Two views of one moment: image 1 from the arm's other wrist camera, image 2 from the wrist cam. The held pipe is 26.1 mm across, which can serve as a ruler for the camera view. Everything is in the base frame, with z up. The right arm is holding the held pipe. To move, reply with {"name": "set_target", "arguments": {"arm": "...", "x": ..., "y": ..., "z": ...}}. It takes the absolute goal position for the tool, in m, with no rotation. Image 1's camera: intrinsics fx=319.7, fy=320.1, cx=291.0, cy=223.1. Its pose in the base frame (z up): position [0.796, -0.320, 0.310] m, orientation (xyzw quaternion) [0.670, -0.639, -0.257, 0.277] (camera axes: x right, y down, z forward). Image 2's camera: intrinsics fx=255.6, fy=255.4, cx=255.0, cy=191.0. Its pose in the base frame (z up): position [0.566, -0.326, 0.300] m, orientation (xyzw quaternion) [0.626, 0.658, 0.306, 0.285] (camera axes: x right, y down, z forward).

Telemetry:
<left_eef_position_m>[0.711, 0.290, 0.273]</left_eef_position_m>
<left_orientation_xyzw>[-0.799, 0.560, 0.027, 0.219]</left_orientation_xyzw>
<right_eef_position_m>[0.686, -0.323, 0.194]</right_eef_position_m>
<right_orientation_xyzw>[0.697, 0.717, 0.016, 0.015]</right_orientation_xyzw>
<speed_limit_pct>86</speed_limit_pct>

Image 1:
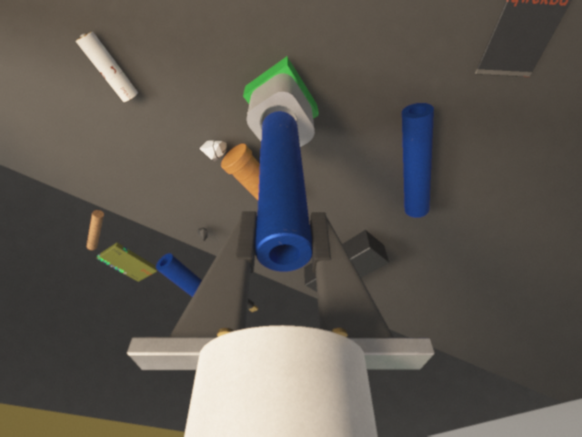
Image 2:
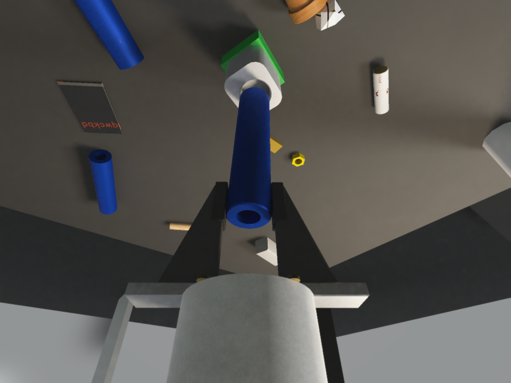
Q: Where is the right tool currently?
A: [0.686, -0.323, 0.194]
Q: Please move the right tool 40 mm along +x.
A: {"name": "set_target", "arguments": {"arm": "right", "x": 0.726, "y": -0.323, "z": 0.194}}
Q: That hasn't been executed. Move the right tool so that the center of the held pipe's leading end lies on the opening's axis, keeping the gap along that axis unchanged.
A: {"name": "set_target", "arguments": {"arm": "right", "x": 0.685, "y": -0.322, "z": 0.194}}
